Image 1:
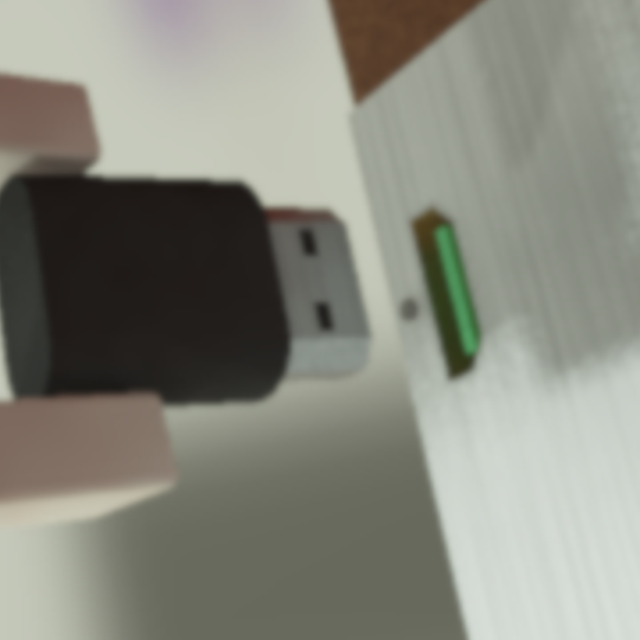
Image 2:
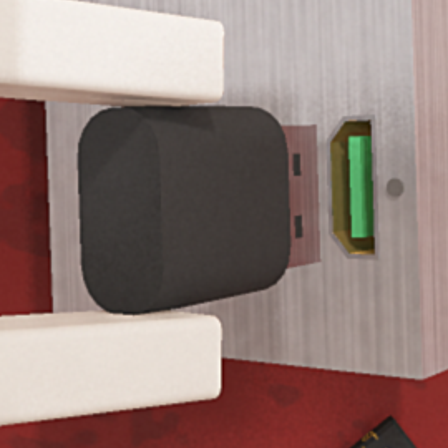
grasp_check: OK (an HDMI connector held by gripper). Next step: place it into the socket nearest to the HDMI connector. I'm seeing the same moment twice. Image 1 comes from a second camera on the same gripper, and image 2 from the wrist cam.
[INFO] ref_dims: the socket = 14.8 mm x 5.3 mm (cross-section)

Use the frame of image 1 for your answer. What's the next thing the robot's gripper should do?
It's lined up and straight, so push it straight in.
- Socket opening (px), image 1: (448, 289)
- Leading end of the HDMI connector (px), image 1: (345, 288)
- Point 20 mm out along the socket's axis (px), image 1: (245, 289)
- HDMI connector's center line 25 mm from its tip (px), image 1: (63, 290)
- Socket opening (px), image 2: (352, 187)
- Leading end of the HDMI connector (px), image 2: (301, 193)
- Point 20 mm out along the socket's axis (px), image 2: (248, 198)
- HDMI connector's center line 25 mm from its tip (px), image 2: (146, 209)
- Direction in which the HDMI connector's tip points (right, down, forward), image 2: [0.60, -0.03, 0.80]
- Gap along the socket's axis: 10.5 mm
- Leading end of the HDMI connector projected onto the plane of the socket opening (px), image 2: (352, 187)
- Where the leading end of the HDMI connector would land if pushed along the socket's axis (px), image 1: (448, 288)
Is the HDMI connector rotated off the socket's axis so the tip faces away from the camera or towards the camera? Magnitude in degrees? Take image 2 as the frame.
0 degrees
